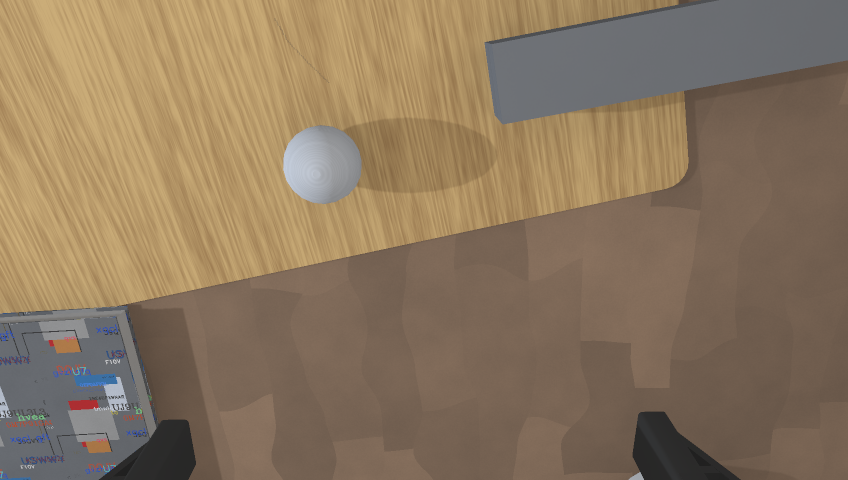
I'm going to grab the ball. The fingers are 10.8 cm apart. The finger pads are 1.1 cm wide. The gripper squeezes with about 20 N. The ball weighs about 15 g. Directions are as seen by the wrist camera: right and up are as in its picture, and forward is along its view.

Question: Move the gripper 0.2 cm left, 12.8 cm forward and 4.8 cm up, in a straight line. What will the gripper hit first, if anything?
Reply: Nothing
